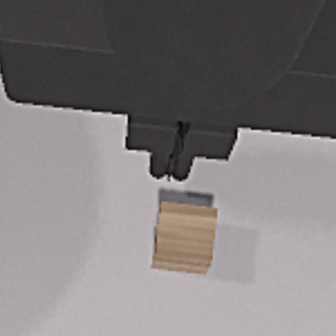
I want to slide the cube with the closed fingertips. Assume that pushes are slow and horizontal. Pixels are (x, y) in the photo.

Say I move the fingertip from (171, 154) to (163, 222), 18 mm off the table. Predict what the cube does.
It slides, and turns counterclockwise by about 35° (seen from above).
